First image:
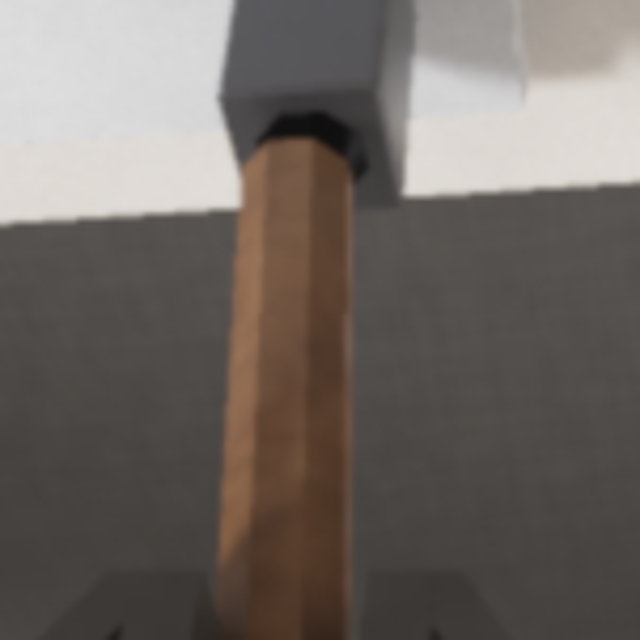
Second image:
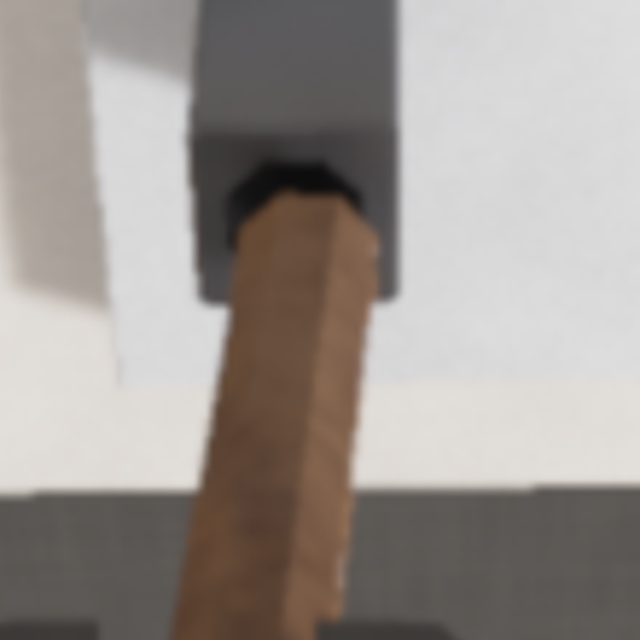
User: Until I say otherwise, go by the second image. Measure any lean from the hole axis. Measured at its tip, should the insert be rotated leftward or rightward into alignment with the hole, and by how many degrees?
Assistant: Leftward, 3°
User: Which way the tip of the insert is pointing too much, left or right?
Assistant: It points too much to the right.
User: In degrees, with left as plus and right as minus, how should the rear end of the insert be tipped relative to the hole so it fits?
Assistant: -3°
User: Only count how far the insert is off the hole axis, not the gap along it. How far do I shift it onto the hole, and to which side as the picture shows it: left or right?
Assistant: 0.8 mm to the left
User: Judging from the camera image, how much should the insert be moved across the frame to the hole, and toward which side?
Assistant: 0.8 mm toward the left
